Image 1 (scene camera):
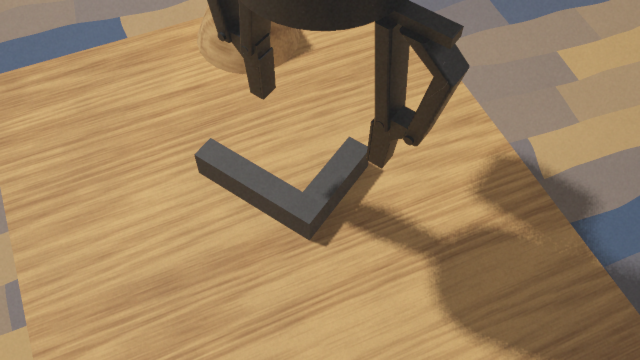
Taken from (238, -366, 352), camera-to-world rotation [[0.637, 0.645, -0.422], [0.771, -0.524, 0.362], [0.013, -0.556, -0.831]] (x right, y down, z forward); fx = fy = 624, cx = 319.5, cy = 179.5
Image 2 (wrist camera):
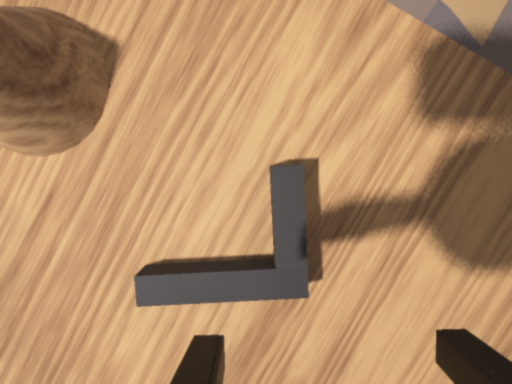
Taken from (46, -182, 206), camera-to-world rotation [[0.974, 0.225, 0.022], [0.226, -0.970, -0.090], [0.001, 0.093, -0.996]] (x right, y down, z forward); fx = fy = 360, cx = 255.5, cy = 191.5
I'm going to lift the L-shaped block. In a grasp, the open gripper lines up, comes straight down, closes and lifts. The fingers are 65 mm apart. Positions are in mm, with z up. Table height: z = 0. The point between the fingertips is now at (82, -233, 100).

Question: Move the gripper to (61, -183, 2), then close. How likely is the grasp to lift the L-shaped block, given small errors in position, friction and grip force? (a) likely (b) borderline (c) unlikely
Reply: a

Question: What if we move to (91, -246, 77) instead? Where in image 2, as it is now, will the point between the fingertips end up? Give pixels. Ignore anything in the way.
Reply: (333, 352)
